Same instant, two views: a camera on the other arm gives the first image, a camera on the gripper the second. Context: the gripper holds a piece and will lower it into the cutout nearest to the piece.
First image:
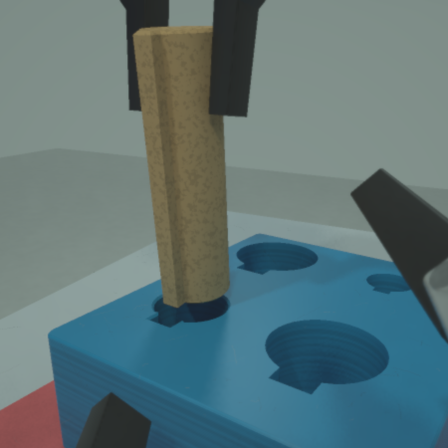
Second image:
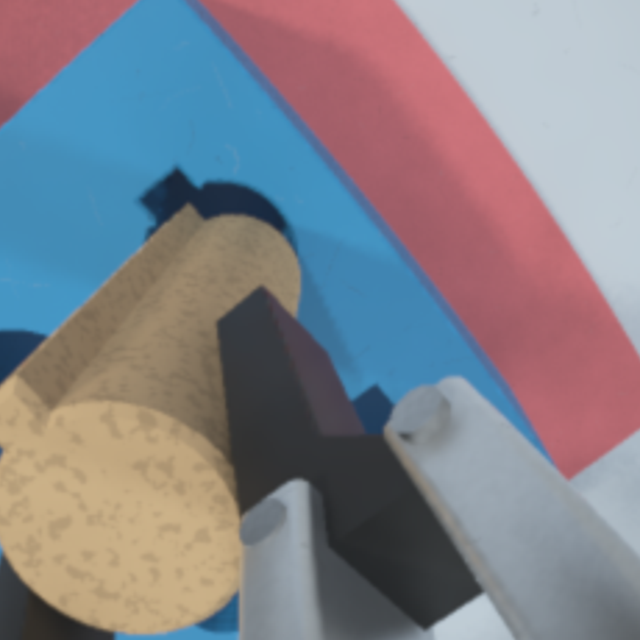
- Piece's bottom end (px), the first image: [197, 287]
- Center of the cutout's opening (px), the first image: [191, 304]
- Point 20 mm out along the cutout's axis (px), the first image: [190, 263]
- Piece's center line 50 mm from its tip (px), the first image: [190, 183]
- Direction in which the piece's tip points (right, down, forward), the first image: [0.02, 0.88, 0.48]
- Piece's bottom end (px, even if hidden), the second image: [235, 279]
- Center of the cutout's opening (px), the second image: [220, 254]
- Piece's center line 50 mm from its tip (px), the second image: [200, 353]
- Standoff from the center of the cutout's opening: 6.4 mm
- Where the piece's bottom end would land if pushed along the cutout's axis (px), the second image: [235, 270]
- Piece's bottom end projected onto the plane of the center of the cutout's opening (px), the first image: [197, 300]

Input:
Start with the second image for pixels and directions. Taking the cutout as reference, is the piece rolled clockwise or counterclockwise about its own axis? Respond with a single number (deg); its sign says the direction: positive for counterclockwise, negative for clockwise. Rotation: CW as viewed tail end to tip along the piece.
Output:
1.5

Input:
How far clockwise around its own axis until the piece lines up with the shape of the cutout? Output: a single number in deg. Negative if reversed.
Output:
1.5

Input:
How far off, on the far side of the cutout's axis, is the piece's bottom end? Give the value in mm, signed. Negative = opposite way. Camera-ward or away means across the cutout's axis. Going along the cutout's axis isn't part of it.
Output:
3.5

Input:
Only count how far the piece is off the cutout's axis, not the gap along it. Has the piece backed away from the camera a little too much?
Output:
Yes

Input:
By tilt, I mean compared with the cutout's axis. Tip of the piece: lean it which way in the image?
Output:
Left

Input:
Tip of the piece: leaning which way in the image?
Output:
Right

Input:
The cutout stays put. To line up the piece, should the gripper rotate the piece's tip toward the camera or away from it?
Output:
Rotate the tip 3.9° toward the camera.

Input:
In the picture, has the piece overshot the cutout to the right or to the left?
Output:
It has overshot to the right.

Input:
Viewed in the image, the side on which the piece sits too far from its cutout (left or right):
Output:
Right
